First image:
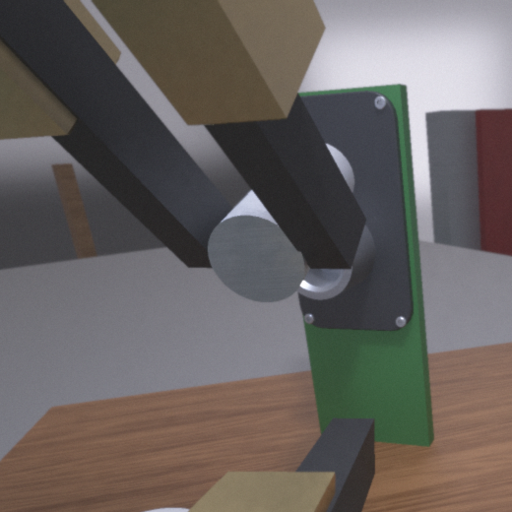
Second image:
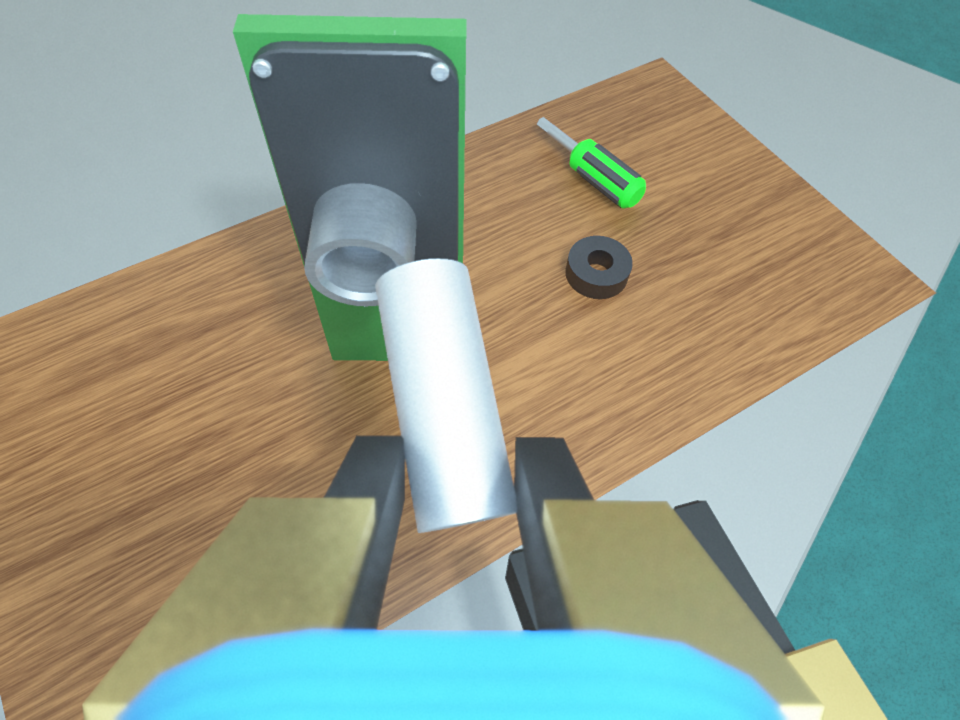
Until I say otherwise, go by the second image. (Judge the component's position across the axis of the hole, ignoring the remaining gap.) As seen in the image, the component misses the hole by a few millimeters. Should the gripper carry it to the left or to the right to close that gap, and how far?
To the left, 19.7 mm
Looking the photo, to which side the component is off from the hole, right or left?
Right
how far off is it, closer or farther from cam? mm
closer, 39.8 mm
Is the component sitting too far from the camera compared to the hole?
No
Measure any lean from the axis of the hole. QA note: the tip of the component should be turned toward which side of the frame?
Right
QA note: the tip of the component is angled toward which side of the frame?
Left
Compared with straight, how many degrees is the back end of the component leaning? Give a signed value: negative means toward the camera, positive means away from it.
+14°
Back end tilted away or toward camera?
away
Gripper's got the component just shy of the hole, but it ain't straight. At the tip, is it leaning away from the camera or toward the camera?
Toward
